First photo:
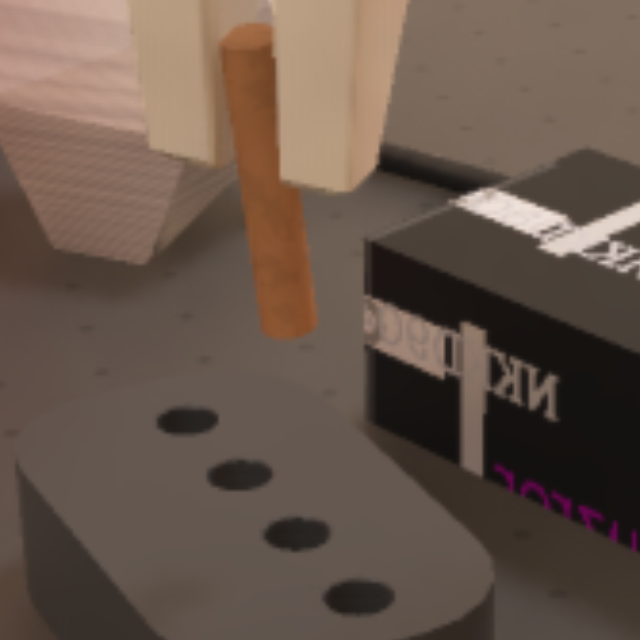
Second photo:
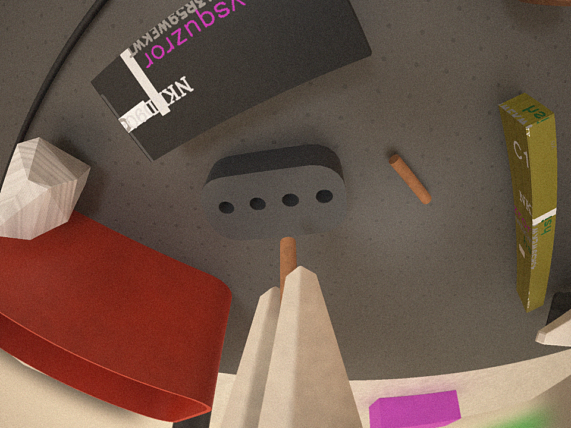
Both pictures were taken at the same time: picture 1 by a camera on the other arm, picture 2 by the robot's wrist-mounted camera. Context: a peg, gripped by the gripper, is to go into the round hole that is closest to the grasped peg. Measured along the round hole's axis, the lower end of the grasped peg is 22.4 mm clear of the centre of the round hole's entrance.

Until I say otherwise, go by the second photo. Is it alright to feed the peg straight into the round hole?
No. Swing the peg's rear end 4° to the left and 6° toward the viewer, pivoting on its tip. Then slide it straight in.
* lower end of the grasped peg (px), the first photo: (289, 324)
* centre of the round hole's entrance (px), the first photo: (296, 533)
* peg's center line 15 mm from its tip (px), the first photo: (269, 180)
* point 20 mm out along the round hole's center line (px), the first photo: (290, 347)
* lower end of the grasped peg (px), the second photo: (288, 241)
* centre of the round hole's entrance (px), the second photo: (290, 200)
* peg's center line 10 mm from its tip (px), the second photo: (288, 266)
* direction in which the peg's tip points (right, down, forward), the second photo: [-0.01, -0.73, 0.68]
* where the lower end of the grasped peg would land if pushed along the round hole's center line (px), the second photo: (290, 200)
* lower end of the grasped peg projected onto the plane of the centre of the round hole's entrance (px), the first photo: (296, 533)
